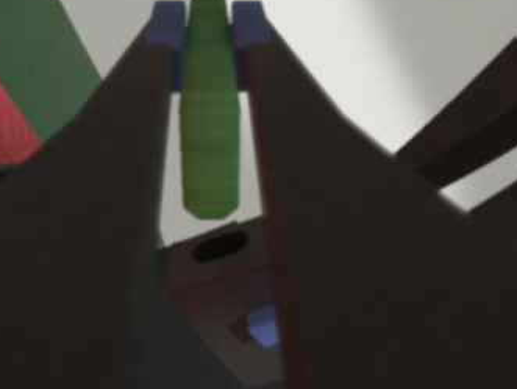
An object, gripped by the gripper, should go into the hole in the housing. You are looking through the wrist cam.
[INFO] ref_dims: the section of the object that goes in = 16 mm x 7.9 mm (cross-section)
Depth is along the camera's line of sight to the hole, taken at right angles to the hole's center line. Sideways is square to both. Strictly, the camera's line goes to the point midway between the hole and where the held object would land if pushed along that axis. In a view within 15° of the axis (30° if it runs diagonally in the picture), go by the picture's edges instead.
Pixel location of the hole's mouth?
[219, 246]

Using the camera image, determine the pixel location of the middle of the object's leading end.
[211, 215]

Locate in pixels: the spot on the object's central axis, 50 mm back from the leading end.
[209, 60]

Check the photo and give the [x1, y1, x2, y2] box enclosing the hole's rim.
[192, 230, 248, 262]

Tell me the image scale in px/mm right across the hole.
3.3

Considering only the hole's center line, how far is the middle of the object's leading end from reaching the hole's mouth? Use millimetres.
13.0 mm

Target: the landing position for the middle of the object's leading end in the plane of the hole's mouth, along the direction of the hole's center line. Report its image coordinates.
[229, 243]

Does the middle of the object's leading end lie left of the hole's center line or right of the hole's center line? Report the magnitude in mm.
Right, 2.8 mm

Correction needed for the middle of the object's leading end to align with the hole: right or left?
Left

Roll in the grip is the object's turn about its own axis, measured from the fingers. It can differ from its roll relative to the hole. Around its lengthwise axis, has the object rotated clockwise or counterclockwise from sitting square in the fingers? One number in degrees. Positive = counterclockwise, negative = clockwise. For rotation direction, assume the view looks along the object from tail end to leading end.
0.0

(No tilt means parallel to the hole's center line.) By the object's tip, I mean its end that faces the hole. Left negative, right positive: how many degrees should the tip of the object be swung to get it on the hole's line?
21.9°

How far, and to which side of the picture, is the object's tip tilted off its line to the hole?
21.9° to the left
